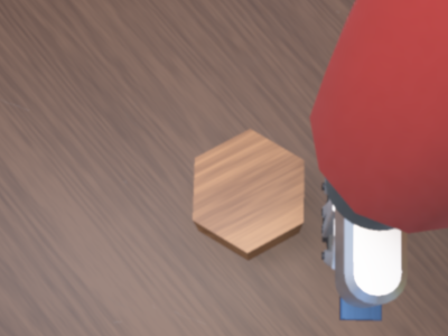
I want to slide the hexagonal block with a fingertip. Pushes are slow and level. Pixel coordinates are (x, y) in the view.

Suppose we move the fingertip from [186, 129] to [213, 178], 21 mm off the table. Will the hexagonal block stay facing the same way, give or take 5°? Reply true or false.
false
